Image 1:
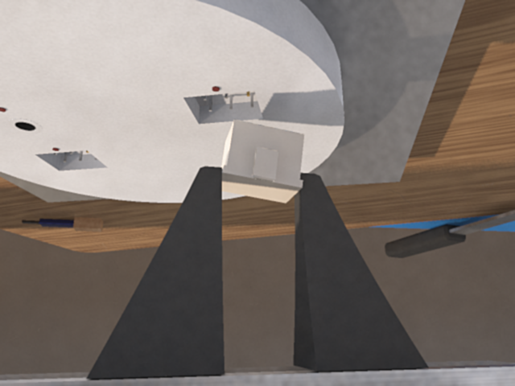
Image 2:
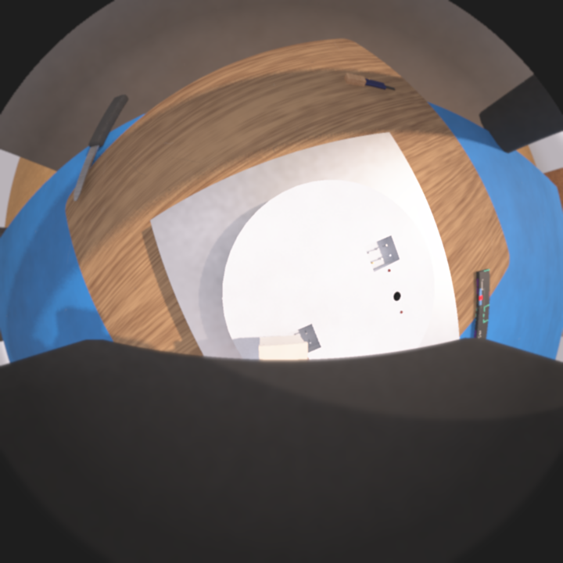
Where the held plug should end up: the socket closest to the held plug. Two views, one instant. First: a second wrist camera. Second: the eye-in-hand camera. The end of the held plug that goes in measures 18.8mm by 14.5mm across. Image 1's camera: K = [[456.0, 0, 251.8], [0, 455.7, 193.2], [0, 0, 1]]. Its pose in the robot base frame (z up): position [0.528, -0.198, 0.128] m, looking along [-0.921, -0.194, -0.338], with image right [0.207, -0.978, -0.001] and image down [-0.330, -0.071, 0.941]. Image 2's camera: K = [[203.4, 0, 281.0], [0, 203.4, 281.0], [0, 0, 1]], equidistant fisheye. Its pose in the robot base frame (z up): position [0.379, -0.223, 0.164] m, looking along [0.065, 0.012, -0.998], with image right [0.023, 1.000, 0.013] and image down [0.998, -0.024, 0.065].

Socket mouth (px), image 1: [224, 108]
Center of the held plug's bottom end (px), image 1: [263, 137]
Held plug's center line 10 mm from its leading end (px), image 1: [258, 171]
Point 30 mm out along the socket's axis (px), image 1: [222, 212]
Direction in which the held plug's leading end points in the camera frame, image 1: [0.13, -0.94, 0.31]
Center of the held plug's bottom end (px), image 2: [279, 349]
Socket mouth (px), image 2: [300, 342]
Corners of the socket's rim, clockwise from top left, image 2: [277, 337], [311, 323], [321, 347], [288, 360]
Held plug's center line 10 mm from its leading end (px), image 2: [282, 357]
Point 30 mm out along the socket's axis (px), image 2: [307, 369]
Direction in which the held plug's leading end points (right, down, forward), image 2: [-0.13, 0.00, 0.99]
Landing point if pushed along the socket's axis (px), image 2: [279, 344]
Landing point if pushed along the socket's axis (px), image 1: [263, 112]

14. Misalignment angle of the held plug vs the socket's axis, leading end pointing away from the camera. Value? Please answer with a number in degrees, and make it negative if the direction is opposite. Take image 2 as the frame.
2

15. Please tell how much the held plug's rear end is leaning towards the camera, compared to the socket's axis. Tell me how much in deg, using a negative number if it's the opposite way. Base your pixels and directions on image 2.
2

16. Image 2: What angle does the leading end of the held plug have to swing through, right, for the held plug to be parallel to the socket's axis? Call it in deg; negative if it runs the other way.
7

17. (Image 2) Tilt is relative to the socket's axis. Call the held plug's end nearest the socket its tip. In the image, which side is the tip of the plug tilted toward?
Left

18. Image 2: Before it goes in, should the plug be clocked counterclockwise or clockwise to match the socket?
counterclockwise

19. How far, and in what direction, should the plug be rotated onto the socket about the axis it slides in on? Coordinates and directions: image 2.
22 degrees counterclockwise

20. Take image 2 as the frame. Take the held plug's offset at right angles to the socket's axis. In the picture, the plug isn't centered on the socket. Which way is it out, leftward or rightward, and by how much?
Leftward, 10.7 mm

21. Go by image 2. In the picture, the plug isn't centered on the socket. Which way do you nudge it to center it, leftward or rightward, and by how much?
Rightward, 10.7 mm
